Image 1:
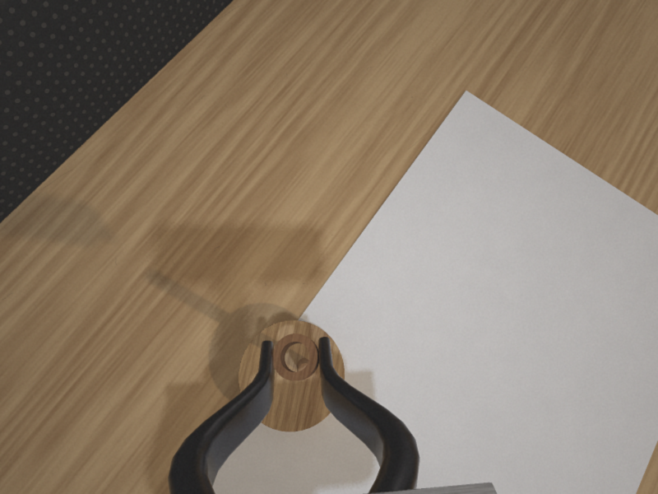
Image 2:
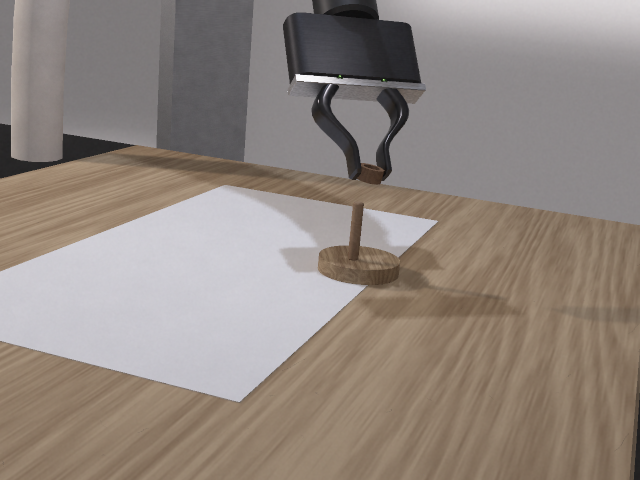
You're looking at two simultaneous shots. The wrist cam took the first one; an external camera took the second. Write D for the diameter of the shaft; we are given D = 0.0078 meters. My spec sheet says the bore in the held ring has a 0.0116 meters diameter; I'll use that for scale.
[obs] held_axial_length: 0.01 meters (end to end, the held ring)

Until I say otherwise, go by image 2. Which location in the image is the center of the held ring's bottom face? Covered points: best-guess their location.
(368, 180)
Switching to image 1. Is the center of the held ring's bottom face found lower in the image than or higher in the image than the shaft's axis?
Higher
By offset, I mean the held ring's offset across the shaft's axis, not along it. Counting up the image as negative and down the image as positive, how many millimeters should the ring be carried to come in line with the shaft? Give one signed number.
+6 mm
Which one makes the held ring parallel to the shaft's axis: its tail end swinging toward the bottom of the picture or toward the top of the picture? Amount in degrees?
4° down
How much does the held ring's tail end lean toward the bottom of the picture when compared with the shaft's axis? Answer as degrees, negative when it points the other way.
-4
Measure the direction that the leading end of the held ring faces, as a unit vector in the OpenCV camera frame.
[0.07, 0.32, 0.94]
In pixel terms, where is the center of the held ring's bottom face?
(298, 357)
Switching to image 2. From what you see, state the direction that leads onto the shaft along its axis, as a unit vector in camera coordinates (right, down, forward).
[-0.08, 0.96, 0.28]
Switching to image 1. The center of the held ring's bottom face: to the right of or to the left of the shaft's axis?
Left
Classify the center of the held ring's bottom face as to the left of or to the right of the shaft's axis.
Left
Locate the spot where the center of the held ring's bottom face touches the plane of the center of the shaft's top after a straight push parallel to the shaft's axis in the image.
(298, 356)
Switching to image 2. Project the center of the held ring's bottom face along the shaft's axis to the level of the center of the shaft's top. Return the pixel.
(365, 204)
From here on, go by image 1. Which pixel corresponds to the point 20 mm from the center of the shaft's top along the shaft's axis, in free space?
(306, 373)
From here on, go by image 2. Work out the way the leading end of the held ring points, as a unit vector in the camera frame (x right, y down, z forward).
[-0.24, 0.92, 0.30]
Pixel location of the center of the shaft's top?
(358, 202)
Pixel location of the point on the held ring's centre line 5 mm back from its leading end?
(369, 173)
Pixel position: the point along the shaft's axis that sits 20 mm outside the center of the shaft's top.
(361, 174)
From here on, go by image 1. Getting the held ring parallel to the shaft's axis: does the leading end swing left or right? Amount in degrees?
9° left
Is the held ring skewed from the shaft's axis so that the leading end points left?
No
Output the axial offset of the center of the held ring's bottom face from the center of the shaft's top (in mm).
17
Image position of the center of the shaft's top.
(305, 370)
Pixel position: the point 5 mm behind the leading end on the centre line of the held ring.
(296, 357)
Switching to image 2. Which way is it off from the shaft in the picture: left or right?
Right
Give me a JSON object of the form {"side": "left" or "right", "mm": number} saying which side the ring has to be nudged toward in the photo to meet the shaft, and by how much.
{"side": "left", "mm": 5}
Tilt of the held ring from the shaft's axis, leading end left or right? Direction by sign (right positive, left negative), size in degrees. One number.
-9
